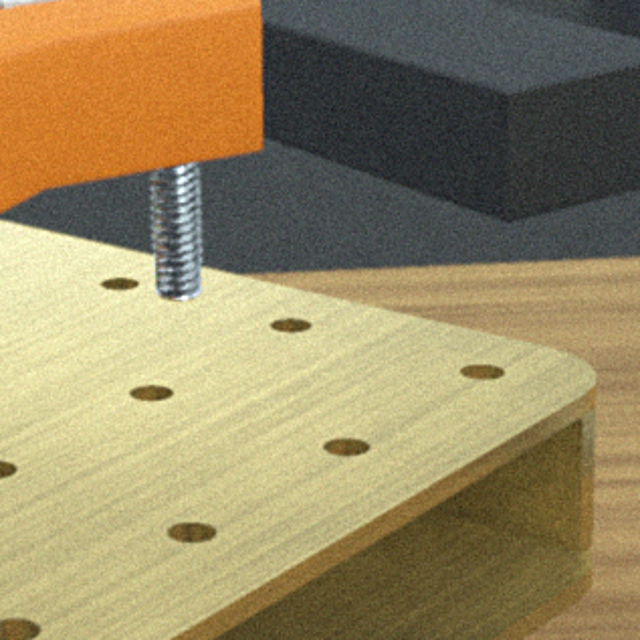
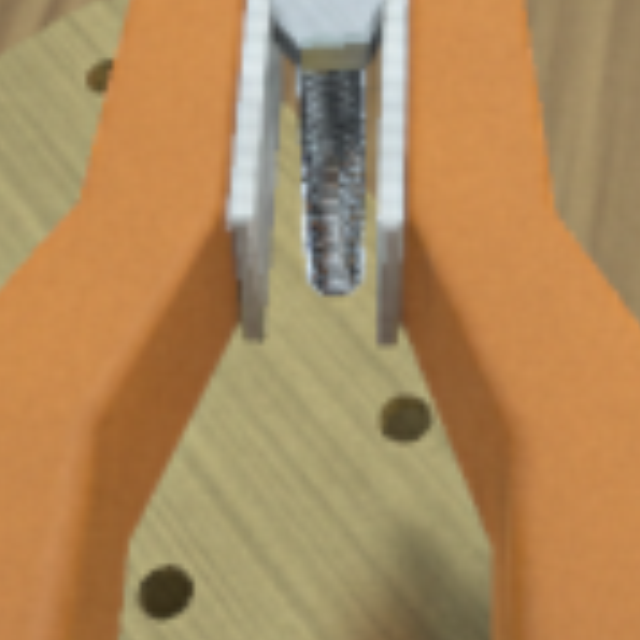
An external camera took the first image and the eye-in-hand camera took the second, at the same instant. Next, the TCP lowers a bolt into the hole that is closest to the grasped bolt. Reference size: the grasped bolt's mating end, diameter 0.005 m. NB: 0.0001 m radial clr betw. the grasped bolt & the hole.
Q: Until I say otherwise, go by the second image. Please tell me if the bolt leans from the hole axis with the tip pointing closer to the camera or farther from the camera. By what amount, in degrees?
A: Farther, 5°

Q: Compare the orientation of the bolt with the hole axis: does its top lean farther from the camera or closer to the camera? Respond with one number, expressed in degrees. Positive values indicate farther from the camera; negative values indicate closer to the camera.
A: -5

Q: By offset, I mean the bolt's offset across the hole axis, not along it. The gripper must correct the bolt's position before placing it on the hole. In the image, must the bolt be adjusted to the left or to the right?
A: To the right

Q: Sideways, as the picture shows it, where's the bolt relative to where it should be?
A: Too far left
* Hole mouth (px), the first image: (191, 532)
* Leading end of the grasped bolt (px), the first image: (178, 291)
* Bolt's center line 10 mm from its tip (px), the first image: (175, 205)
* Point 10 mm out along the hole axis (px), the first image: (189, 443)
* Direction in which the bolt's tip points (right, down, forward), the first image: [0.08, 0.91, 0.41]
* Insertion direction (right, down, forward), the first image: [0.06, 0.96, 0.26]
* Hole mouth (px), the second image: (405, 418)
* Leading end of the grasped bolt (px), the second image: (335, 274)
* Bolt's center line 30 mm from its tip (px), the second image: (330, 54)
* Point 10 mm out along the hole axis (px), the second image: (391, 366)
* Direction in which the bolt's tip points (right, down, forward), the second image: [-0.01, 0.57, 0.82]
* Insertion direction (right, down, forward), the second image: [0.14, 0.61, 0.78]
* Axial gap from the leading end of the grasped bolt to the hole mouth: 25.8 mm
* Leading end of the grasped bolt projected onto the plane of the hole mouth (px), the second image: (378, 421)
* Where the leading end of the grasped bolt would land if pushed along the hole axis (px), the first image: (183, 522)

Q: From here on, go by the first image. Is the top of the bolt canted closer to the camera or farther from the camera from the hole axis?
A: Closer

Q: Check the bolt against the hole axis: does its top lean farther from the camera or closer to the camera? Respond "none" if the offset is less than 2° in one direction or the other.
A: Closer

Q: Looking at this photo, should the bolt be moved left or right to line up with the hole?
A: It should be moved right.

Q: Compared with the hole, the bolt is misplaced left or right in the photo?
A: Left
